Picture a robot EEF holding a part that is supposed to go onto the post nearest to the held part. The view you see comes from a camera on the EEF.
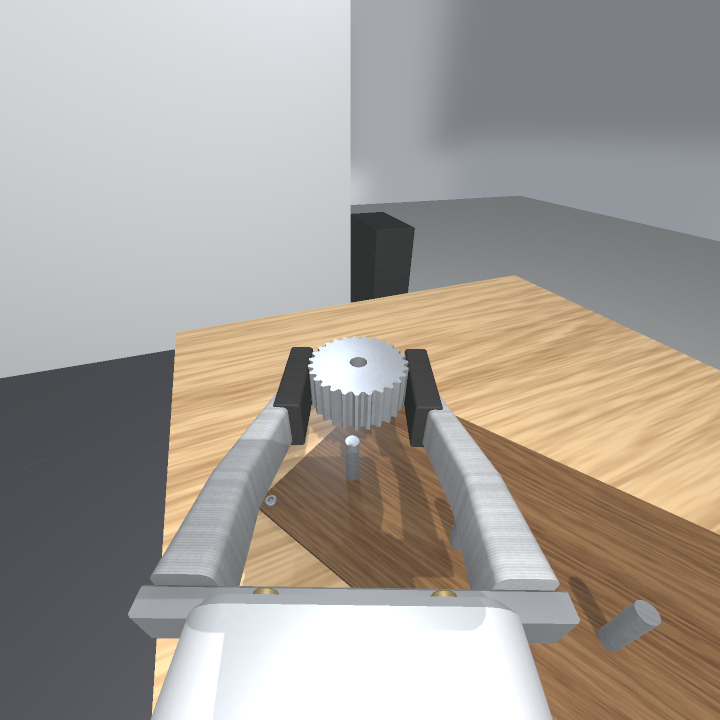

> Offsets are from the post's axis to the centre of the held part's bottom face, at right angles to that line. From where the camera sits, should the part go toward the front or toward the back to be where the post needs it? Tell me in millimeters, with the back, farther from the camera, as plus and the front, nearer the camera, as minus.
-4 mm
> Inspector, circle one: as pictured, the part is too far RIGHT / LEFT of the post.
Right
